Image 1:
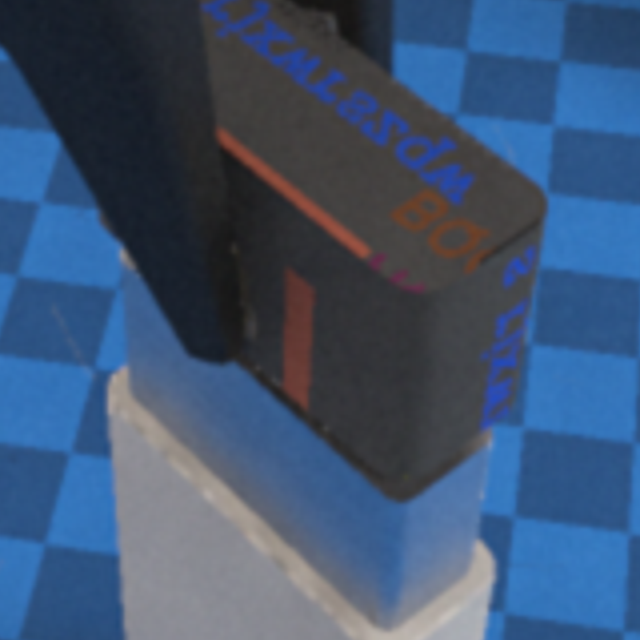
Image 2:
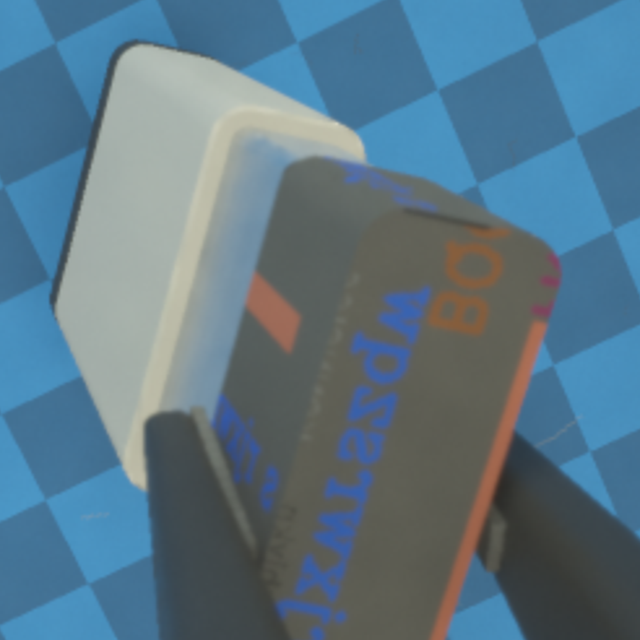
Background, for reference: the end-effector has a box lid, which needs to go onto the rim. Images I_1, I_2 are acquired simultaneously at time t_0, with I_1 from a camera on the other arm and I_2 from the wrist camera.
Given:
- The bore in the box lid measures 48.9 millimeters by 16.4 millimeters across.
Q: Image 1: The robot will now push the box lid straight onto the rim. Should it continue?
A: Yes. It's lined up and straight, so guide it straight on.
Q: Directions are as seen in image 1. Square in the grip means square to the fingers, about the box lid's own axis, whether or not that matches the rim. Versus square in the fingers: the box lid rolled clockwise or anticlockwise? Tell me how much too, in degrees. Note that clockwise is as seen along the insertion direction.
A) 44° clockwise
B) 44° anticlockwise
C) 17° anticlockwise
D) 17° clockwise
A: D
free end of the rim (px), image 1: [299, 339]
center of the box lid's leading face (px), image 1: [297, 300]
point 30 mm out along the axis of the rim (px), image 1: [306, 143]
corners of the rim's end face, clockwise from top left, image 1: [112, 251], [211, 190], [502, 433], [399, 510]
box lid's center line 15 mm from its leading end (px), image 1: [301, 203]
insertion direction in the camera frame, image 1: [0.01, 0.66, 0.75]
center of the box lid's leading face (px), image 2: [307, 391]
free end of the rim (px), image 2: [293, 371]
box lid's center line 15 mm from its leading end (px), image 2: [347, 438]
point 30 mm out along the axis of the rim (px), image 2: [377, 466]
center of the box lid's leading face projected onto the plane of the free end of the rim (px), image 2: [292, 375]
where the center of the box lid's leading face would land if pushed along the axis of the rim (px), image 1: [296, 337]
